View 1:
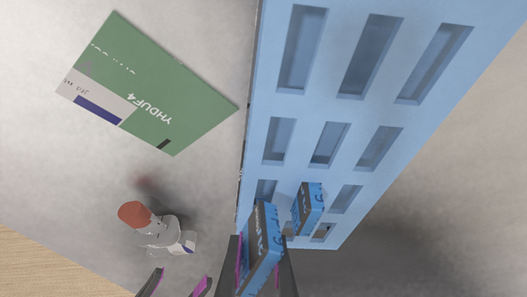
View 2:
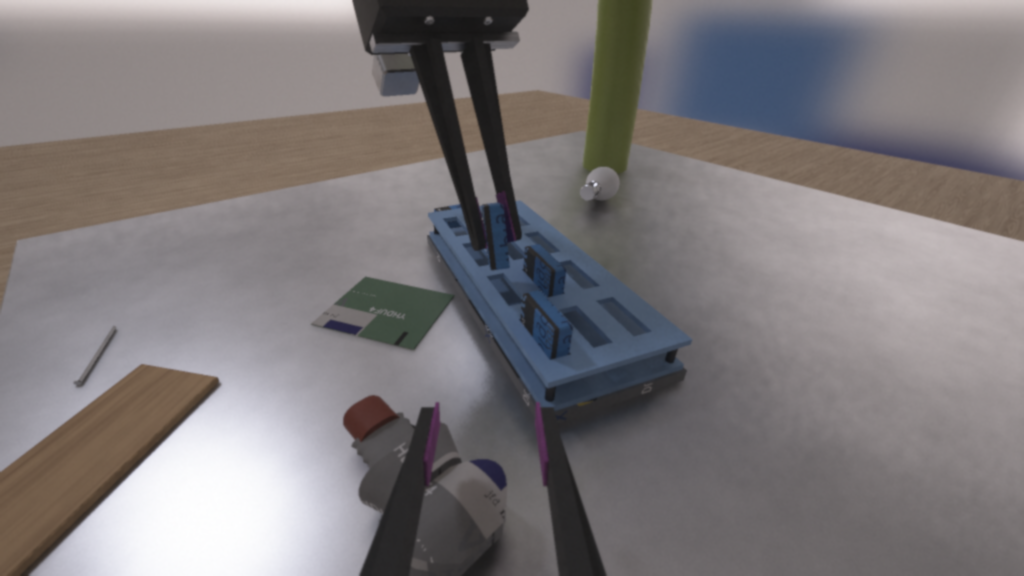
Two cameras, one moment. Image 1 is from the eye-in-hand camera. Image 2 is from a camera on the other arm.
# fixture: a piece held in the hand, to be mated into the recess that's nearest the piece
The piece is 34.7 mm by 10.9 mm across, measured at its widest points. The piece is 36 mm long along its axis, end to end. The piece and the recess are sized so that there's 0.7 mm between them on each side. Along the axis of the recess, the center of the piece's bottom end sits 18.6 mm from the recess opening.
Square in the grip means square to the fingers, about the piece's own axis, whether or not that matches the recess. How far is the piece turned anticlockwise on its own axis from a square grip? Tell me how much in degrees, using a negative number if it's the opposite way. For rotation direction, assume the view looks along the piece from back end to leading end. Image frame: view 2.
-25

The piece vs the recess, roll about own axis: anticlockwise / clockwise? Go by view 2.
clockwise

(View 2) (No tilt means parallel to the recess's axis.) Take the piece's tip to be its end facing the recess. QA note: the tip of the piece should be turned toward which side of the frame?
Left

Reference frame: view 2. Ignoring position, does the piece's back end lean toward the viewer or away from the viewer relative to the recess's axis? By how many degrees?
away, 19°
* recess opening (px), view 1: [264, 196]
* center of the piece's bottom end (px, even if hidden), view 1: [254, 223]
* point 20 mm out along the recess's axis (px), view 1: [265, 225]
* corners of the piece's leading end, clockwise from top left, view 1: [259, 200], [274, 204], [250, 244], [236, 240]
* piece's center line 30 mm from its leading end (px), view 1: [257, 266]
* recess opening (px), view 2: [506, 288]
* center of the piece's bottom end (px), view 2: [498, 264]
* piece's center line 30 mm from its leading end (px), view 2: [492, 213]
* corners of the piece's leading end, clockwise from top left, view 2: [489, 260], [503, 259], [508, 268], [491, 270]
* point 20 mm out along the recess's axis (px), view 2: [507, 260]
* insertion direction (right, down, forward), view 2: [-0.02, 0.85, 0.53]
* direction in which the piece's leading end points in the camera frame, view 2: [0.11, 0.97, 0.21]
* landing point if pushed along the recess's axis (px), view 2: [497, 290]
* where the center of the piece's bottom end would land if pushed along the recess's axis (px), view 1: [255, 195]
